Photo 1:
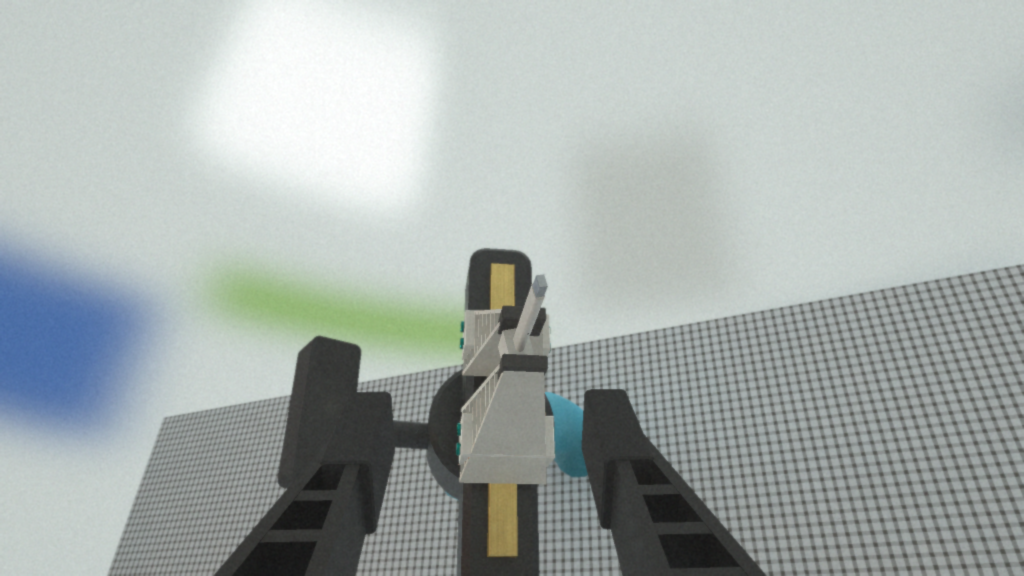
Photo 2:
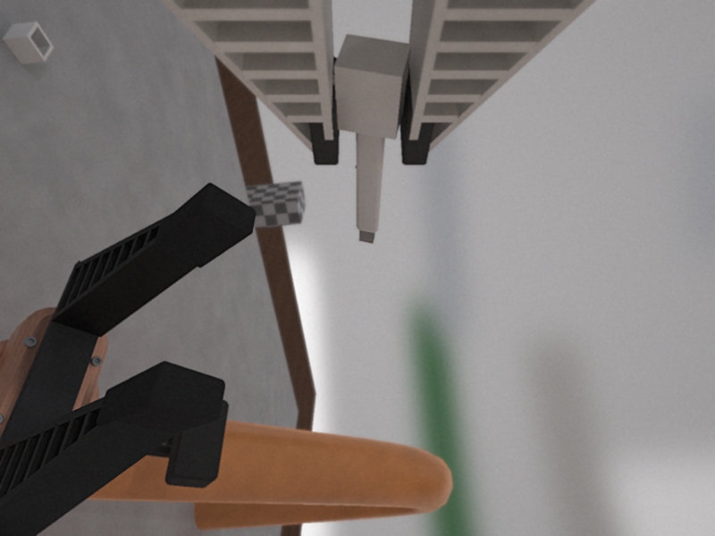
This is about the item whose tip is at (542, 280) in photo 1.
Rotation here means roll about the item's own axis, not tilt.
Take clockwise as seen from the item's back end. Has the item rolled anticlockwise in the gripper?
no
